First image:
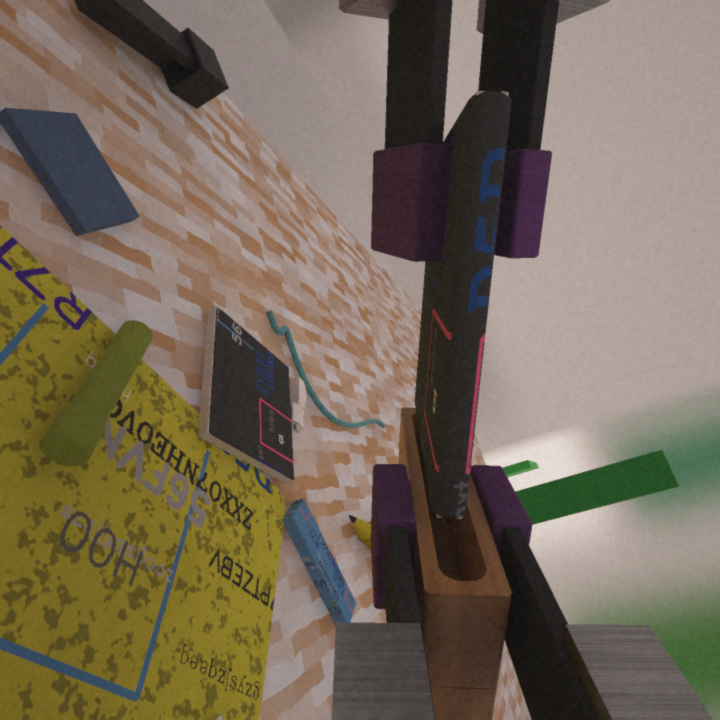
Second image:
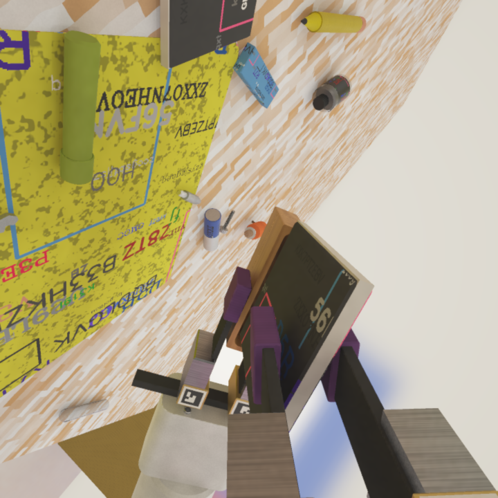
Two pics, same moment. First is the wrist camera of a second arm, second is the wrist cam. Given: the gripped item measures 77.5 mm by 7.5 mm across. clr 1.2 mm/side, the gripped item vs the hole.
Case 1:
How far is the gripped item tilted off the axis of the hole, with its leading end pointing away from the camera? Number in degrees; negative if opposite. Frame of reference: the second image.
3
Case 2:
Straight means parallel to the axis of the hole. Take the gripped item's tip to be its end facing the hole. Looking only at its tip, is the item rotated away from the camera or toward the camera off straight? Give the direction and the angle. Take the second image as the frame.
Away from the camera, 3°
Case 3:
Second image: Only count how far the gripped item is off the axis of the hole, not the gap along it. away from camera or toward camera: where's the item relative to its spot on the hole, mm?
toward camera, 8.4 mm
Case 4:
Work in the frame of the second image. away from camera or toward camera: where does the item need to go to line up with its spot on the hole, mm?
away from camera, 8.4 mm
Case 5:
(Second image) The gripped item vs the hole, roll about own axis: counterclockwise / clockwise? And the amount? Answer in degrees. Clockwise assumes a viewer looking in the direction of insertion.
2° clockwise
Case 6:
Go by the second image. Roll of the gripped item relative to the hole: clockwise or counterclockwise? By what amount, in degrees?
2° clockwise
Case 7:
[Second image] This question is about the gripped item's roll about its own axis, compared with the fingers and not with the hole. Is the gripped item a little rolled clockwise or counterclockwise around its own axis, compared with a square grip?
clockwise
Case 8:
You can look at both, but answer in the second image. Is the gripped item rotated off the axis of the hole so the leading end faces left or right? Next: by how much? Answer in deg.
3° left
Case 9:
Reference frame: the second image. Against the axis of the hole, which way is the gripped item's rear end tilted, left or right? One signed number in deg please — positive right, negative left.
3
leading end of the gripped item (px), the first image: (433, 445)
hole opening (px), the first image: (439, 473)
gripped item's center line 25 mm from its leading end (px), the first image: (441, 363)
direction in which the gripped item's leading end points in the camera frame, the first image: [-0.04, 0.97, 0.25]
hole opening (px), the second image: (265, 294)
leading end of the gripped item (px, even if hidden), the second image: (271, 282)
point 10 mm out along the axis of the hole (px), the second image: (267, 302)
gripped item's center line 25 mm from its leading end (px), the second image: (279, 302)
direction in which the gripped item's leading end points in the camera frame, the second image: [-0.09, -0.30, 0.95]
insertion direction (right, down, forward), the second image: [-0.04, -0.36, 0.93]
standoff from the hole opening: 3.1 mm
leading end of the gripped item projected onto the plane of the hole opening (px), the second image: (271, 280)
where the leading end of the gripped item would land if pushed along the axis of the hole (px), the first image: (432, 455)
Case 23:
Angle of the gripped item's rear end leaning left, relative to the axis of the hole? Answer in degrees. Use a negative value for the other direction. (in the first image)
-1
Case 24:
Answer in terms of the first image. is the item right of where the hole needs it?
no
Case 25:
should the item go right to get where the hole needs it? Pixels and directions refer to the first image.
yes
